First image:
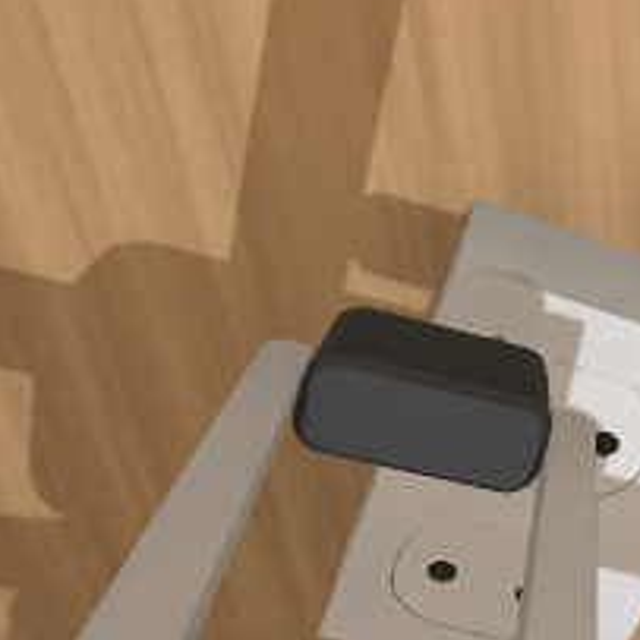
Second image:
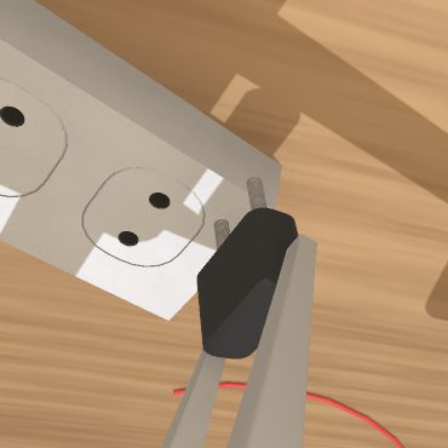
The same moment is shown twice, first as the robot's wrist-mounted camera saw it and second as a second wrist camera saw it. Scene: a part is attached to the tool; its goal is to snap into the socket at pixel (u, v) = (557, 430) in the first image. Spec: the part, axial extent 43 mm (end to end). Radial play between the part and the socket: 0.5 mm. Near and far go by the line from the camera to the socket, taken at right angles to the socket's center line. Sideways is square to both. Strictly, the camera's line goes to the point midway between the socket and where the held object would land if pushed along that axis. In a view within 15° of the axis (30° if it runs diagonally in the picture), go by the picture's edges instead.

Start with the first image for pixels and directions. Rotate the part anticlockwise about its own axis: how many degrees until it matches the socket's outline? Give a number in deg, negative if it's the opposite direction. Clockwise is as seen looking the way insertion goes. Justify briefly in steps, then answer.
Across its leading end, its midline runs from [378, 316] to [508, 349]
Matched to the socket, that would run from [379, 312] to [507, 353]
So it's rolled about 4° anticlockwise
=> -4
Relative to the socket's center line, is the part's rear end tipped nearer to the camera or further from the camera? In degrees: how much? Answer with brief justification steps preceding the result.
If it were straight, the part would be seen about 35° from end-on
It's seen about 18° from end-on
Its rear end leans 35 - 18 = 17° nearer to the camera, so its leading end points further from the camera
=> nearer, 17°
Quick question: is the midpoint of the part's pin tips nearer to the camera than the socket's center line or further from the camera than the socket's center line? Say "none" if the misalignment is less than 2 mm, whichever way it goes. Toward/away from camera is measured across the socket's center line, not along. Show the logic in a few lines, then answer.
The first image: leading end at [444, 333], socket at [557, 430]
The second image: leading end at [237, 202], socket at [143, 220]
Let g be the gap along the axis, d the offset away from the first image's camera, and s the offset to the right in the first image
s ≈ -23.2 mm
In the first image it looks -15.2 mm out along the axis: 0.63 g + 0.77 d + 0.07 s = -15.2
In the second image it looks 21.5 mm across the axis (right is positive): -1.0 d - 0.01 s = 21.5
Solving: g = 4.4 mm, d = -21.3 mm
=> nearer
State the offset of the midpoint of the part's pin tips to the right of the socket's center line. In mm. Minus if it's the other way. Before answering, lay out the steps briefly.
Leading end at [444, 333], socket at [557, 430]
Gap along the axis ≈ 4.4 mm
Pushed straight in, it lands at [448, 319]
Its miss has a component of 126.5 px to the left
Scale that way ≈ 5.45 px/mm
Offset = 126.5 / 5.45 = 23.2 mm
=> -23.2
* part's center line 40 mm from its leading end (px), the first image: [425, 420]
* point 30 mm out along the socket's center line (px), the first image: [546, 545]
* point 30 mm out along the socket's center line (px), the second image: [113, 288]
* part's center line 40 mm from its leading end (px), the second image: [255, 314]
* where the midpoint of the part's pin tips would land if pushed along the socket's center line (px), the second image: [239, 193]
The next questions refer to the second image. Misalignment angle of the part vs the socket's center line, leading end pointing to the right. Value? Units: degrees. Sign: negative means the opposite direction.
-16
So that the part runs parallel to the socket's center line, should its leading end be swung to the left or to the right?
right
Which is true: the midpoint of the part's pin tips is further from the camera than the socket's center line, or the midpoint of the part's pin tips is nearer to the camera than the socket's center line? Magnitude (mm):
nearer, 20.9 mm
